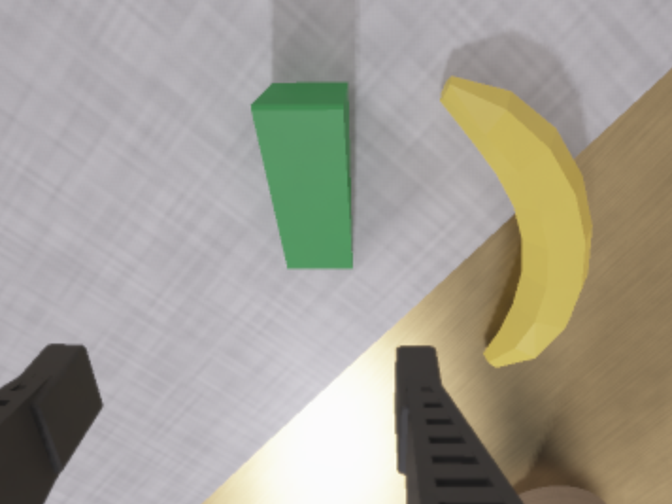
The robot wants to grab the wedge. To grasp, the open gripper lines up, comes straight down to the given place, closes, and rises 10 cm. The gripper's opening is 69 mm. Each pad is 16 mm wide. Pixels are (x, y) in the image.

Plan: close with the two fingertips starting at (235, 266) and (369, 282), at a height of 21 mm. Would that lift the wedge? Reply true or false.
false
